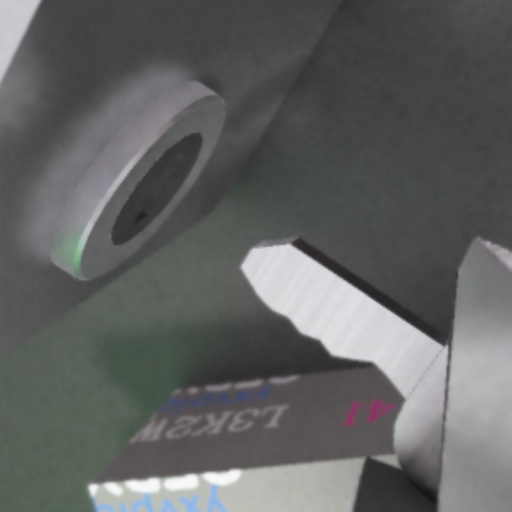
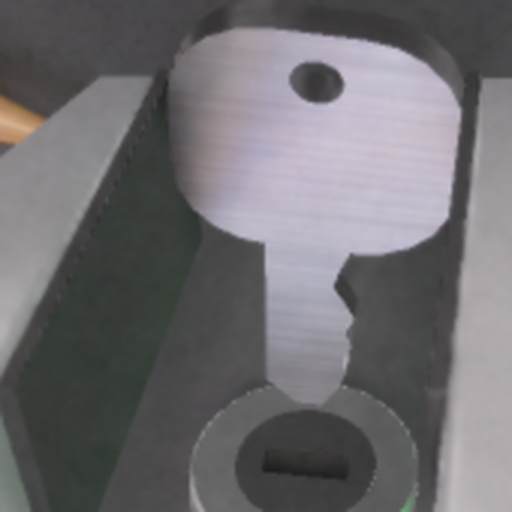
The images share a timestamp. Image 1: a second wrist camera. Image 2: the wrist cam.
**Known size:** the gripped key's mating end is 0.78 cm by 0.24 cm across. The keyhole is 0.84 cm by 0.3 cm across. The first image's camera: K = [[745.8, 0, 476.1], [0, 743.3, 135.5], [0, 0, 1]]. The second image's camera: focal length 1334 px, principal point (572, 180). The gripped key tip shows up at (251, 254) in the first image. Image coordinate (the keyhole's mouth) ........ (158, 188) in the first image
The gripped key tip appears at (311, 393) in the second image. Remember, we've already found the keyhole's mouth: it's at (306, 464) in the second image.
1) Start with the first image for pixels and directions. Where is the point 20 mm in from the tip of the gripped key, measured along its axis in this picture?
(414, 363)
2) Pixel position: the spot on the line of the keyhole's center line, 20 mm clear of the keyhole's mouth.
(323, 294)
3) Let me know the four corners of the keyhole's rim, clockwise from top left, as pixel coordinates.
(169, 158), (184, 152), (148, 215), (132, 224)
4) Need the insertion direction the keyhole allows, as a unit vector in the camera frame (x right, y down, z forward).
[-0.83, -0.55, -0.03]
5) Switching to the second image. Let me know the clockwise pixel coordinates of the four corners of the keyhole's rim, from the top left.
(266, 448), (350, 456), (346, 480), (261, 472)
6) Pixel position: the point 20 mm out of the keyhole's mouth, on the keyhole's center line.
(313, 326)
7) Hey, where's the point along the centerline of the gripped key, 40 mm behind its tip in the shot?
(320, 56)
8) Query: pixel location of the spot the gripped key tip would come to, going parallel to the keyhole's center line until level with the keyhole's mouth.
(307, 470)
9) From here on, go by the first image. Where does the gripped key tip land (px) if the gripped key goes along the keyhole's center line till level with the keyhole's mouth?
(154, 191)
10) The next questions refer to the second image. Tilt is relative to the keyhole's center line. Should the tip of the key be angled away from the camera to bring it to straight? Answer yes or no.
no
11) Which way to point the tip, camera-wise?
Toward the camera.
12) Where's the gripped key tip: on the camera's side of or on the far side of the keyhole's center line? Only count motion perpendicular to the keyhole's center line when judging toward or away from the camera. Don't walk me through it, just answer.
camera's side
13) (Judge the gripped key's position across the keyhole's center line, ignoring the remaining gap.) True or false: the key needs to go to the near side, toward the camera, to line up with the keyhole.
False
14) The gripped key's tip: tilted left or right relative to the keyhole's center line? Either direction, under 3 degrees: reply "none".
none
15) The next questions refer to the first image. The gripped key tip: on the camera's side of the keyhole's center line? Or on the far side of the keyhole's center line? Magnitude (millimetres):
camera's side, 0.5 mm
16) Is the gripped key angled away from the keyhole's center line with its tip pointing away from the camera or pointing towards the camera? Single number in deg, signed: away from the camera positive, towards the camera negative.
3
